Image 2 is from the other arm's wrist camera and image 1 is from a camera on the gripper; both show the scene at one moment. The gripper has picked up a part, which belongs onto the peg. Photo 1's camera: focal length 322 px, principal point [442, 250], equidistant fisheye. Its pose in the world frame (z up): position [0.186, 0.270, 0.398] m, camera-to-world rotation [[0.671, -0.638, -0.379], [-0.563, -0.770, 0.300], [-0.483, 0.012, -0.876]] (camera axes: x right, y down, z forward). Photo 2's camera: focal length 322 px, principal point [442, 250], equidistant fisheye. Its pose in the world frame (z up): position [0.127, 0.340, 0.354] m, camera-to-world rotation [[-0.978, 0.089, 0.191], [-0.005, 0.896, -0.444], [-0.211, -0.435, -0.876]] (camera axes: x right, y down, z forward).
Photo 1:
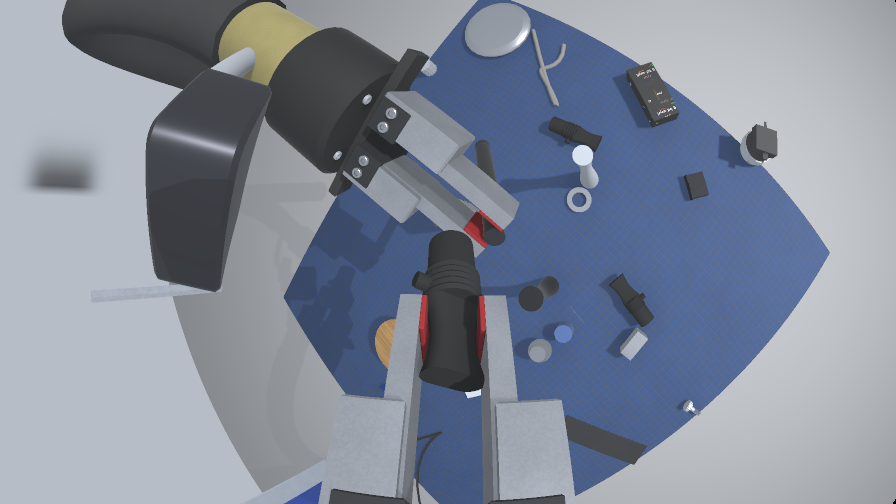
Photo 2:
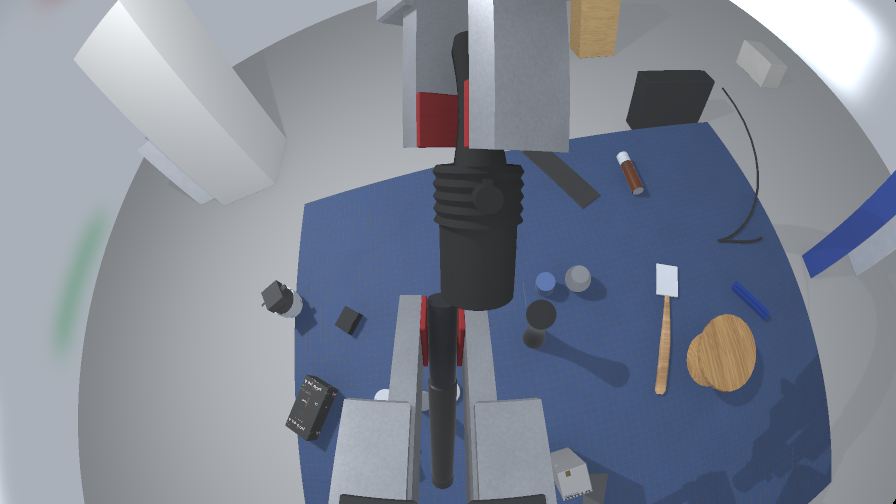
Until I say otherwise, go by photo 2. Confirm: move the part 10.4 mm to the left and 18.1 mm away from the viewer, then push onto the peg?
Not yet. Tilt the part's rear end 3° toward the viewer, pivoting on its leading end. Then make that move, and push it straight on.
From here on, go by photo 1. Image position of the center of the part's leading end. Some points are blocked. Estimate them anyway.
[451, 247]
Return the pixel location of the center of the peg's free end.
[494, 237]
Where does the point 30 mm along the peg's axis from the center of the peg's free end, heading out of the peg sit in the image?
[499, 281]
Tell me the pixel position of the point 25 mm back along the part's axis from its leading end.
[451, 288]
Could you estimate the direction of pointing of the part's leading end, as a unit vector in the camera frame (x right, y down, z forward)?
[0.00, -0.64, 0.77]
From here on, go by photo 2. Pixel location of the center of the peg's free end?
[442, 299]
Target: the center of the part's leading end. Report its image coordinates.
[477, 294]
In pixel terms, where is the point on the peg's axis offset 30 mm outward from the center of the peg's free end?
[442, 213]
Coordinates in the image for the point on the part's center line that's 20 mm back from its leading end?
[478, 222]
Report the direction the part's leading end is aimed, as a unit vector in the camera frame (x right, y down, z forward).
[0.02, 0.95, 0.30]
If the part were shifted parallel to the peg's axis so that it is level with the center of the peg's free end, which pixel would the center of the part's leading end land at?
[475, 330]
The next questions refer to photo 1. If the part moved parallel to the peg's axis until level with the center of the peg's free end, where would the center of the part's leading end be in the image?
[451, 231]
